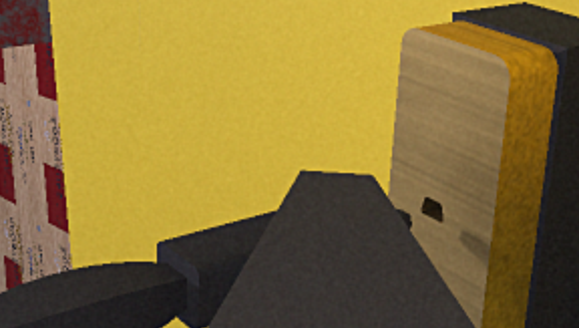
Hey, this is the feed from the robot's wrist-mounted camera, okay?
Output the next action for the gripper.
It's lined up and straight, so guide it straight in.
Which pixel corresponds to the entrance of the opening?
(432, 209)
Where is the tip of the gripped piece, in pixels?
(405, 217)
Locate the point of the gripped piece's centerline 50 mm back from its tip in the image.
(111, 305)
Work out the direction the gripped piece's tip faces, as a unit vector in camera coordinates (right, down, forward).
[0.78, -0.13, 0.61]
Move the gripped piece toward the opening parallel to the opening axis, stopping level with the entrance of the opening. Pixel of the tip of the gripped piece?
(432, 209)
